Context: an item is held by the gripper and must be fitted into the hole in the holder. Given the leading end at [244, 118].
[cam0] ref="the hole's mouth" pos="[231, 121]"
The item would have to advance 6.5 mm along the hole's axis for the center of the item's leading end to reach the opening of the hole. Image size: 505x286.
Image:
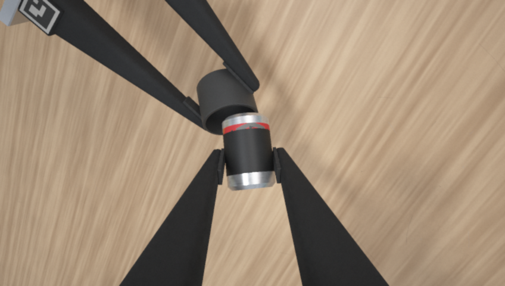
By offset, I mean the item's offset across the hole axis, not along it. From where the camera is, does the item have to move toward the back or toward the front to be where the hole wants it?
back

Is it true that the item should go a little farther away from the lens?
Yes

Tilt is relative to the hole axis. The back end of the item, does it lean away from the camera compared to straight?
Yes

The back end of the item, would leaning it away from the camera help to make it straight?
No

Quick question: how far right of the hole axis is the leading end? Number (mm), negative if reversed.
7

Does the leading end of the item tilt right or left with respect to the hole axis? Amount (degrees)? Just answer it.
8 degrees right

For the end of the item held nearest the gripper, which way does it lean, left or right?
left
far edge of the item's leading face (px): [246, 122]
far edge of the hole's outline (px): [234, 133]
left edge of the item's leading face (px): [225, 120]
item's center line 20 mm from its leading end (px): [248, 156]
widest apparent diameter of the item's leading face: 39 px
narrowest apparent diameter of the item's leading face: 10 px
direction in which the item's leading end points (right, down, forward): [-0.10, -0.98, 0.17]
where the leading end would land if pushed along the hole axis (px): [242, 107]
